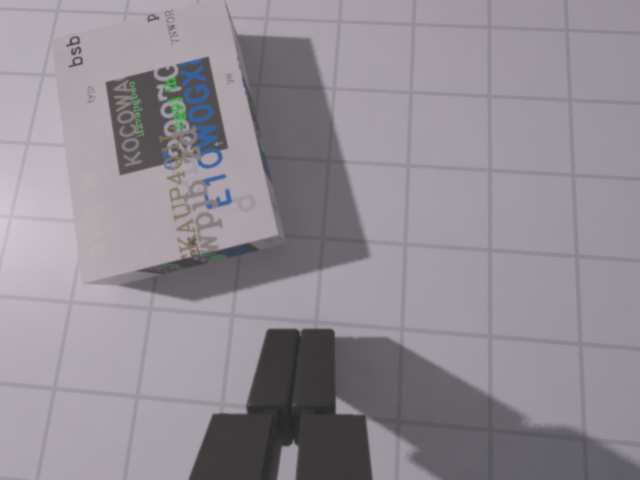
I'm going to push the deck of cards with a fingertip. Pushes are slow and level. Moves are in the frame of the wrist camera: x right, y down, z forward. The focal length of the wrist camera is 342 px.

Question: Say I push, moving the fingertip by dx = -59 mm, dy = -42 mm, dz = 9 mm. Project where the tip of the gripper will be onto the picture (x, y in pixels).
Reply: [127, 214]

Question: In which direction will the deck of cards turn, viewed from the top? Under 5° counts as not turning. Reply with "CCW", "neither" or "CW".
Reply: CW
